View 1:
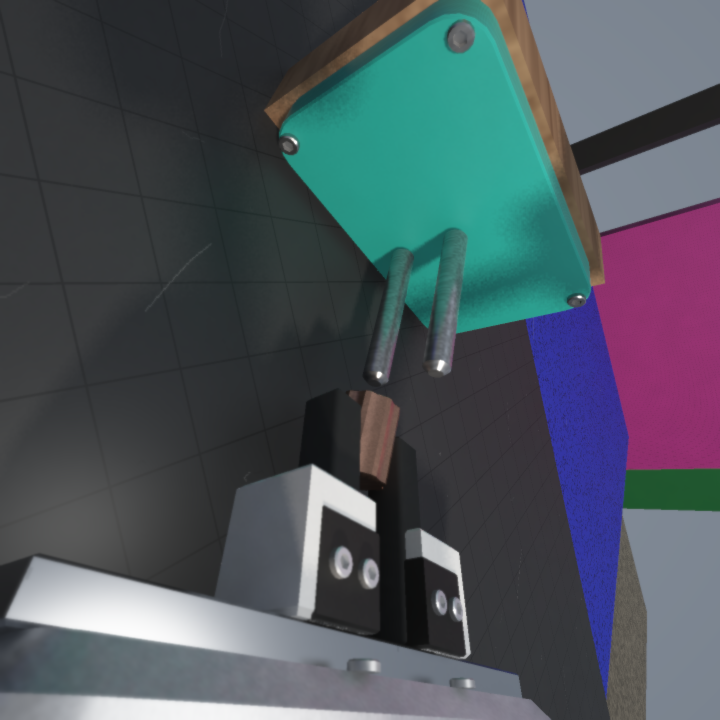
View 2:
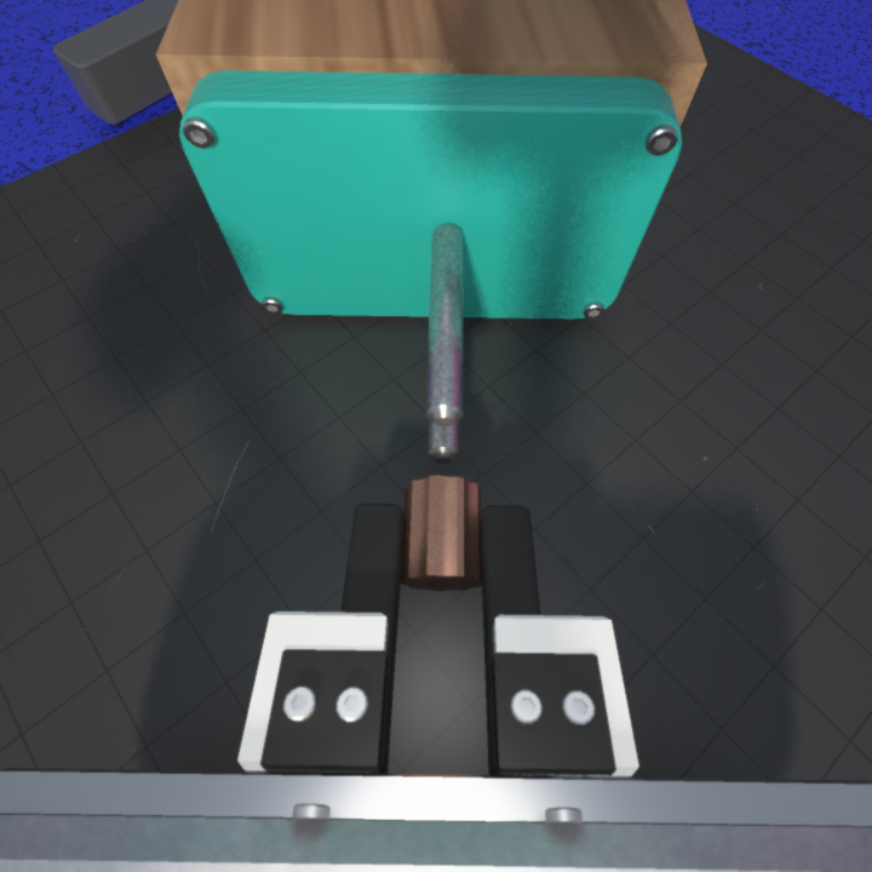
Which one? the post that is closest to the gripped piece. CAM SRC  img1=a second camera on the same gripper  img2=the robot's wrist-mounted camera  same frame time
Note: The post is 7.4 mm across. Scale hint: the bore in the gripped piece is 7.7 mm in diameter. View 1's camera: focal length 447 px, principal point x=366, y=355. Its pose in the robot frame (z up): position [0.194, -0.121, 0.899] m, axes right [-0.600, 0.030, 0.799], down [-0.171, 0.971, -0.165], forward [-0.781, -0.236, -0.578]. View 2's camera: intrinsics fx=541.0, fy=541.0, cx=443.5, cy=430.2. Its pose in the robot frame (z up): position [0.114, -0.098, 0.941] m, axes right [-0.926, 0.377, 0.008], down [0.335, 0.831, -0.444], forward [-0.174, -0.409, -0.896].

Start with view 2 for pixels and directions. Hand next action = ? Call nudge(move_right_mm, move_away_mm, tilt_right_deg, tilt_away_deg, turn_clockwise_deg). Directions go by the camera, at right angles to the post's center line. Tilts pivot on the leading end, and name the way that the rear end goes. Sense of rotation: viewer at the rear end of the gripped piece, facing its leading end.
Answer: nudge(0.0, 0.0, 0, 0, 0)
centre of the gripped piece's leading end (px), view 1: x=369, y=404
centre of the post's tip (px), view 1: x=374, y=383
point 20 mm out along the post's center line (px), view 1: x=358, y=451
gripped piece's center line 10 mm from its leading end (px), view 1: x=361, y=439
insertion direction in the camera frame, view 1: [0.21, -0.83, 0.52]
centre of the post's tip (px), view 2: x=443, y=460
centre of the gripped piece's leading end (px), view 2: x=443, y=488
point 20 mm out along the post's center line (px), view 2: x=442, y=548
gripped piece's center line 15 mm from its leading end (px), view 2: x=442, y=556
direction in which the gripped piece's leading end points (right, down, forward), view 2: [0.01, -0.90, 0.44]
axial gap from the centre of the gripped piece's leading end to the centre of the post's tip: 6.7 mm
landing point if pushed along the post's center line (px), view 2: x=443, y=460
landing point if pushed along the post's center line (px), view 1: x=374, y=383
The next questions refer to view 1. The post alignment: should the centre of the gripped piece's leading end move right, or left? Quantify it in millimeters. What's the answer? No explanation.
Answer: 0.0 mm
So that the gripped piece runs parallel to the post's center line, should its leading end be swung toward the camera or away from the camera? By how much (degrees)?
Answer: 0 degrees
